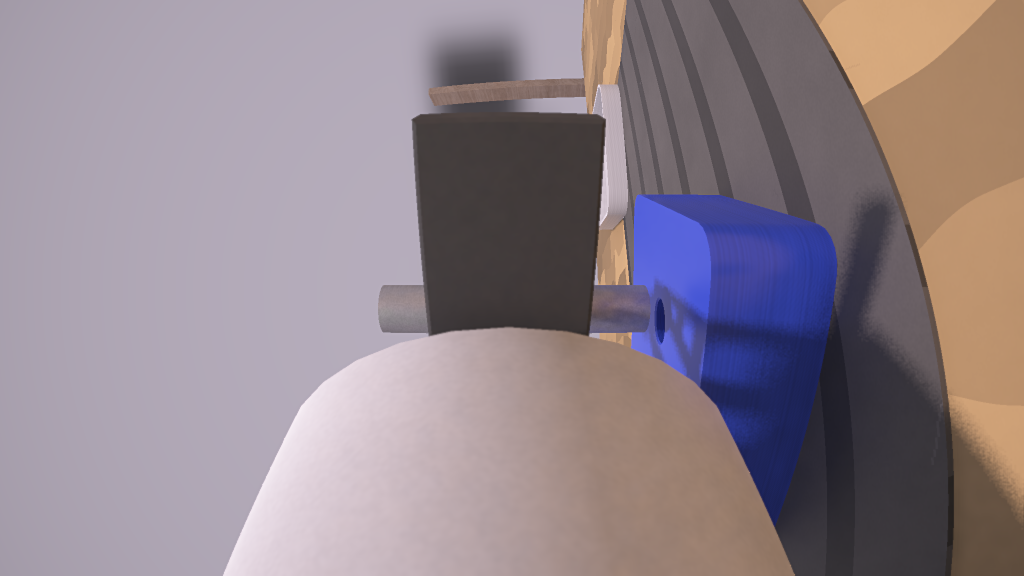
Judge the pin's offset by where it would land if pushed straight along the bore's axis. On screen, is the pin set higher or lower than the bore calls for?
higher
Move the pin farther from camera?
Yes
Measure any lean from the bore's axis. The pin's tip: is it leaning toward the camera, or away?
away
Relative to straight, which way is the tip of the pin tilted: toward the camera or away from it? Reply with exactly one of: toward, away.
away
